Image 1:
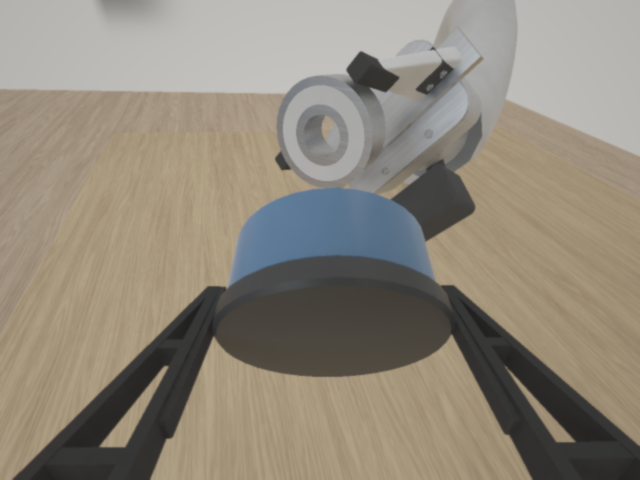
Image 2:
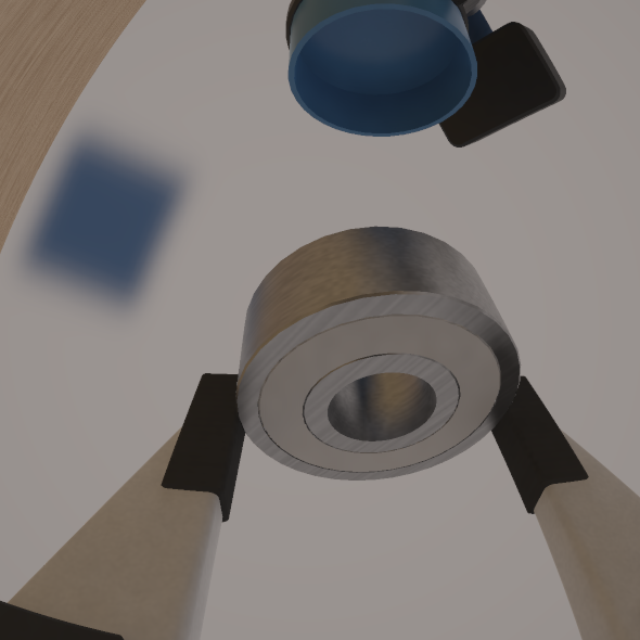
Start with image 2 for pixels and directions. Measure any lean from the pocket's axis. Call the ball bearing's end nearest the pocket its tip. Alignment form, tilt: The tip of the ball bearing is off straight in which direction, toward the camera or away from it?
The tip is off straight by 34° away from the camera.

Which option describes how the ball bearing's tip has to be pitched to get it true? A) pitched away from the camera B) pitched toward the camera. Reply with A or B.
B

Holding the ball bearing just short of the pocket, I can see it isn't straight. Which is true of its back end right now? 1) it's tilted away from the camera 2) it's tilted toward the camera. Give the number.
2

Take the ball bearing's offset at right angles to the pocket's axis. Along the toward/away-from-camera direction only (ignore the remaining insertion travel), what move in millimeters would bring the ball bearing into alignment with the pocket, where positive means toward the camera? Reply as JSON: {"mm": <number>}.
{"mm": -4.5}

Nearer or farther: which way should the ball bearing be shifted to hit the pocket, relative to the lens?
Farther

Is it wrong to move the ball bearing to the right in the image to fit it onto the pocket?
No

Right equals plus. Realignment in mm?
6.4 mm

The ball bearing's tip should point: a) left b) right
b
